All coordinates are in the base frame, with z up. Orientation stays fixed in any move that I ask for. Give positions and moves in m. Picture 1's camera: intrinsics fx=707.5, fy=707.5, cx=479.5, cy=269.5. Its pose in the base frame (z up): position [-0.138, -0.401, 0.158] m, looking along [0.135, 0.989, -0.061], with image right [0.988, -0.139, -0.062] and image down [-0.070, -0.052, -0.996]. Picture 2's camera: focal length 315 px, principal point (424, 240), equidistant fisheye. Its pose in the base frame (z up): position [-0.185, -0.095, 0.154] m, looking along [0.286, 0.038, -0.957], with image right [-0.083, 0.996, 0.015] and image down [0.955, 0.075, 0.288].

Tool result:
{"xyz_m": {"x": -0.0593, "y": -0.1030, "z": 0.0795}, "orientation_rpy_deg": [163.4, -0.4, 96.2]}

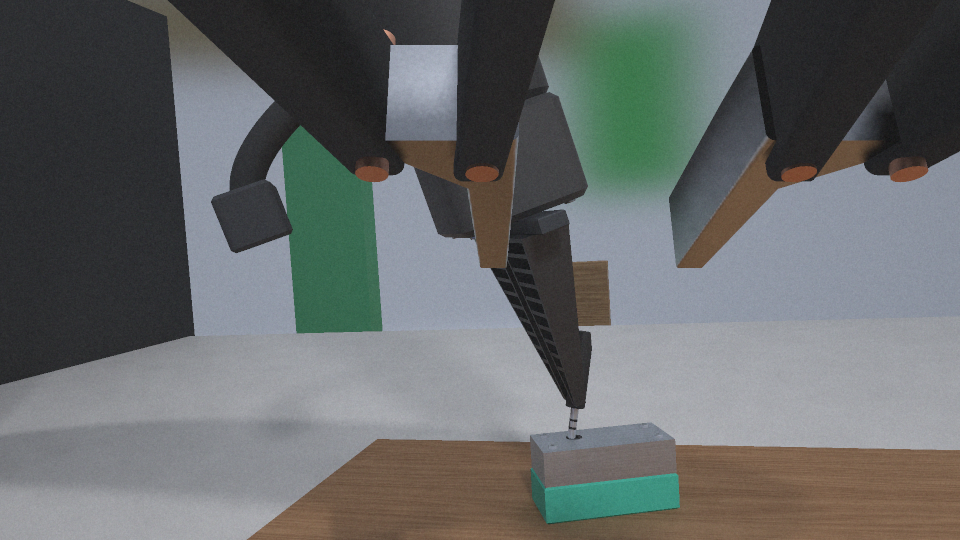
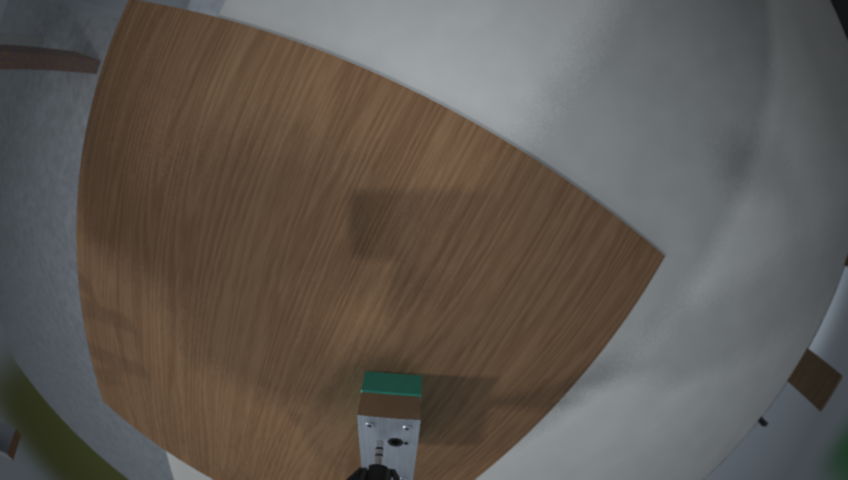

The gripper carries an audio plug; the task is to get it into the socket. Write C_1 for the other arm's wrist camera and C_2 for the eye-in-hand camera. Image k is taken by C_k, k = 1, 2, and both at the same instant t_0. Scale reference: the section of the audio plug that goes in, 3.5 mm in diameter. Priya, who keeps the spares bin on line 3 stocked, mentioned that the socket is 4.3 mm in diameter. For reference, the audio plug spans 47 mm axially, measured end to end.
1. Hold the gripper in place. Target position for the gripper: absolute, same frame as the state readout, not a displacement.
{"x": -0.0593, "y": -0.1030, "z": 0.0795}
